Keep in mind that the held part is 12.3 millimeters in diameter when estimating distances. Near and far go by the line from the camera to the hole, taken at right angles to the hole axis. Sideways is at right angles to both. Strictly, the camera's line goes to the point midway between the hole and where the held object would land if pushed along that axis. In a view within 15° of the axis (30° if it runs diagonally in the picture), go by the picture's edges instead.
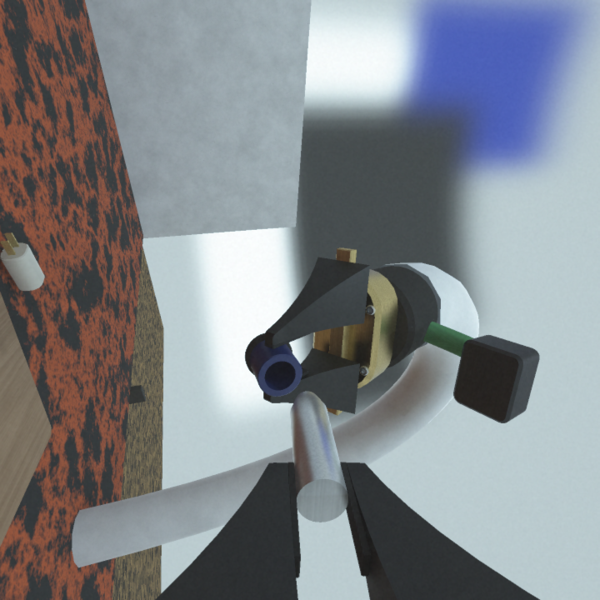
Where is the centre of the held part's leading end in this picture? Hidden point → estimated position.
(306, 401)
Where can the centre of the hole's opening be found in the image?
(280, 375)
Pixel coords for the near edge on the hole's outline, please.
(273, 363)
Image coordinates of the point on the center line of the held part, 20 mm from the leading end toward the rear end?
(312, 437)
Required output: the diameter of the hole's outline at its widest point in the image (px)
32
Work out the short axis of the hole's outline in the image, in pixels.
28
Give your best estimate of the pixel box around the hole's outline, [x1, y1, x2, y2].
[264, 361, 295, 390]
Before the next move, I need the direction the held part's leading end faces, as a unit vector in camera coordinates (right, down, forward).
[-0.07, -0.26, 0.96]
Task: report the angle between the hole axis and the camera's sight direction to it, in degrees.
30
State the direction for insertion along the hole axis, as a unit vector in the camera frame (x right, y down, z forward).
[-0.30, -0.26, 0.92]
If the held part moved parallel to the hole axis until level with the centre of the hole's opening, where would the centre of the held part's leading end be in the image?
(286, 369)
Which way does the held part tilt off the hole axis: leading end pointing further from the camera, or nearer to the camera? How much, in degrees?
7° further
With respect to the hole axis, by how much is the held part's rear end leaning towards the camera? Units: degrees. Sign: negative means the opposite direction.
7
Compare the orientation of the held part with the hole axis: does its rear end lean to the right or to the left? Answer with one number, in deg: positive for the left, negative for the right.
12
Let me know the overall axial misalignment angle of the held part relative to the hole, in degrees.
14
